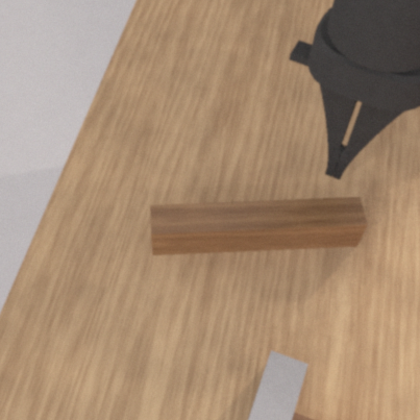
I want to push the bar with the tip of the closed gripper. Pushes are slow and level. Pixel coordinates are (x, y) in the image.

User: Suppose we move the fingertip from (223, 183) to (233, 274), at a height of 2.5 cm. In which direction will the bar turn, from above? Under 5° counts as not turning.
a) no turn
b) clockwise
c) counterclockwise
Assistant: c

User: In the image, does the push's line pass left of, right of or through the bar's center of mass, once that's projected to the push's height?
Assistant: Left of it
